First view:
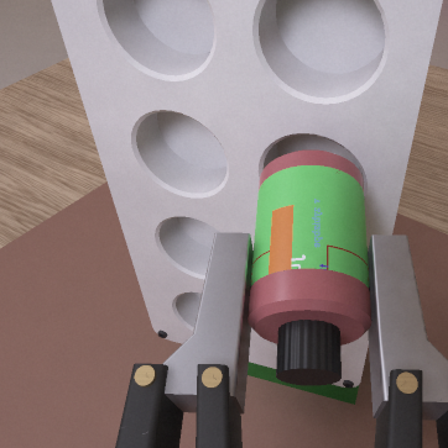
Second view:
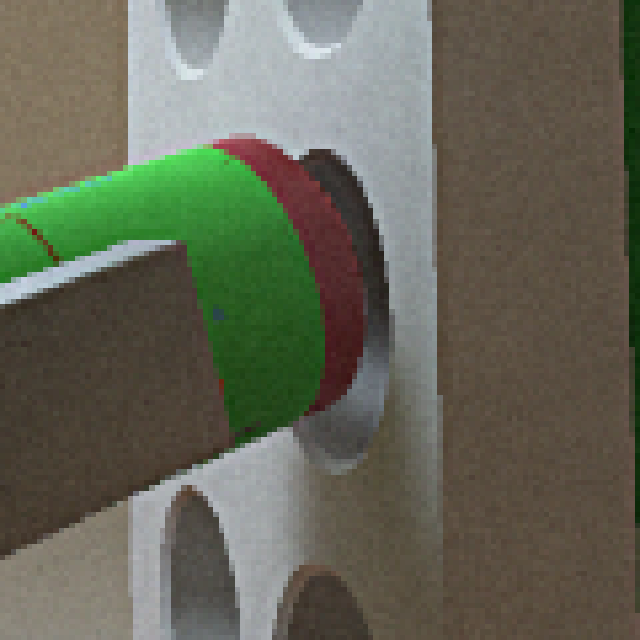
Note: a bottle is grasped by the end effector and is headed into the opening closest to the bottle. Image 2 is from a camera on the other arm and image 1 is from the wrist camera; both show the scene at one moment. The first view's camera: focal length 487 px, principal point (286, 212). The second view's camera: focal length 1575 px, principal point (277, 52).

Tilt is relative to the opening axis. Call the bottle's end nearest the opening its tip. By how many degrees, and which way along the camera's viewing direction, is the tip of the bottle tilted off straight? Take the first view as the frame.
11° toward the camera
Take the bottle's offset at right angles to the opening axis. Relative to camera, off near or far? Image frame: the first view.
Near
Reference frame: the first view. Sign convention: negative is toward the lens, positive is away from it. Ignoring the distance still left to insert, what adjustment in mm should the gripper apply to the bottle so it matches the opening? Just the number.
5.0
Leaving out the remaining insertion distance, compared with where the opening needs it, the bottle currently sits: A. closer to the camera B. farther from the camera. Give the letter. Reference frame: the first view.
A
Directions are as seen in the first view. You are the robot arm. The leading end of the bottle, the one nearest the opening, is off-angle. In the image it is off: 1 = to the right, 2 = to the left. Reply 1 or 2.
2
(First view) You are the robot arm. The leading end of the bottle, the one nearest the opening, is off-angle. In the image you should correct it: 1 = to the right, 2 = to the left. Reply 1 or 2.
1
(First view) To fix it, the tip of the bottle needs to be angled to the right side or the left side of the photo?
It needs to be angled to the right side.
